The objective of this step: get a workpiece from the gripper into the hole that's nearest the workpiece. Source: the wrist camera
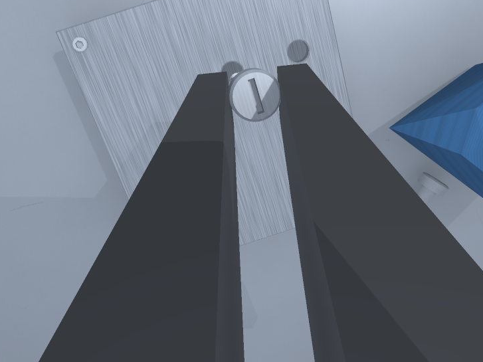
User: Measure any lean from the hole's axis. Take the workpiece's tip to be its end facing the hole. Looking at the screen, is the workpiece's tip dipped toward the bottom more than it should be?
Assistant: Yes
